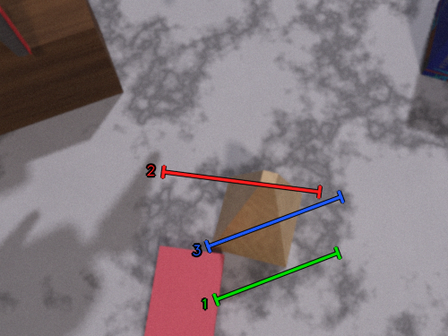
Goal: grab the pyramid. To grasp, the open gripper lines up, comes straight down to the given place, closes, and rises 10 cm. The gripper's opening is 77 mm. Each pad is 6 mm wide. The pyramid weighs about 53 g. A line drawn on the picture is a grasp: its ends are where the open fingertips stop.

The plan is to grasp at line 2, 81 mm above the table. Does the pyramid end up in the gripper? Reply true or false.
true
